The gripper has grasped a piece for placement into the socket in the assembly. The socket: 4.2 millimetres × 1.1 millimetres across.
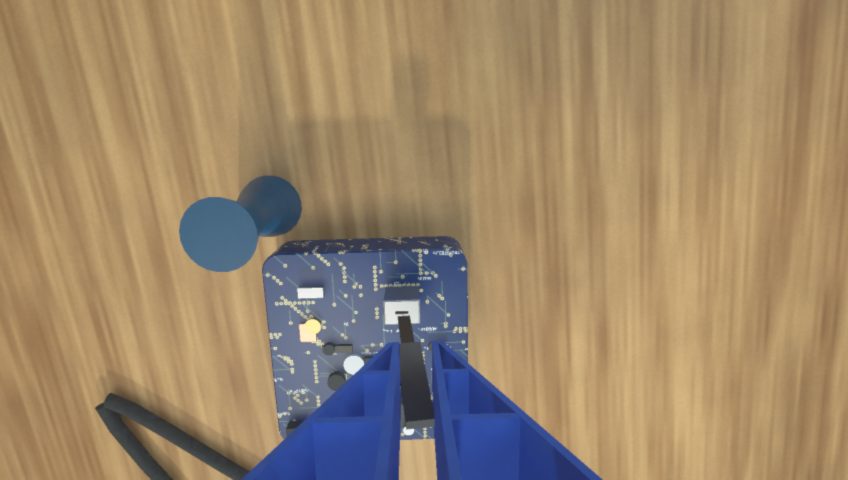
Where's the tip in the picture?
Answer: (403, 316)

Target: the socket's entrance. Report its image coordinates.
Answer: (401, 312)

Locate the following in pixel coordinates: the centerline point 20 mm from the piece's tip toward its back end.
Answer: (411, 366)

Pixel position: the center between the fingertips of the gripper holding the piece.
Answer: (416, 375)

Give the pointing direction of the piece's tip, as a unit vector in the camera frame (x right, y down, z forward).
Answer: [-0.14, -0.49, 0.86]

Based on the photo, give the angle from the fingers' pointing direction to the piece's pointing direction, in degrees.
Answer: 19

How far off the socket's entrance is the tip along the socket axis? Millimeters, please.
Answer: 10 mm

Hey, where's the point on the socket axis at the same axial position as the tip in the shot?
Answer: (401, 325)

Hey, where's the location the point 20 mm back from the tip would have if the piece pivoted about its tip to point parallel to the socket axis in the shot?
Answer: (402, 347)

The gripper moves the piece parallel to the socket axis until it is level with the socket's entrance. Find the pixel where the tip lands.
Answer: (404, 304)

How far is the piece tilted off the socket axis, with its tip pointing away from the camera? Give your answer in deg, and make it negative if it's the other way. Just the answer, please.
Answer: -16

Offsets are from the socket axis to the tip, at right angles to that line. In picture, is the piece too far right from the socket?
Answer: Yes

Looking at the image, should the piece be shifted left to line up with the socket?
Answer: Yes

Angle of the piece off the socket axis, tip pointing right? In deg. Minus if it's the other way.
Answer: -7

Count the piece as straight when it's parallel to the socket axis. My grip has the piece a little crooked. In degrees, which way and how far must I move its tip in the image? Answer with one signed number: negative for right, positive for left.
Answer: -7°

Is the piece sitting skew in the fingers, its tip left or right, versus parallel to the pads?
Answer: Left

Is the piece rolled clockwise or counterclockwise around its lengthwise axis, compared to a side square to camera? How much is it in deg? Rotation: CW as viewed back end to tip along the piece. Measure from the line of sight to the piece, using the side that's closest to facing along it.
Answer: 7° clockwise

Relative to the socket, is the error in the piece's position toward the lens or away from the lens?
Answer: Toward the lens

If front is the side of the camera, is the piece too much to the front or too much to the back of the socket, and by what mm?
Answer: Too much to the front, 3 mm.

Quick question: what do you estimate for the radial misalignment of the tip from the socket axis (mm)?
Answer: 3
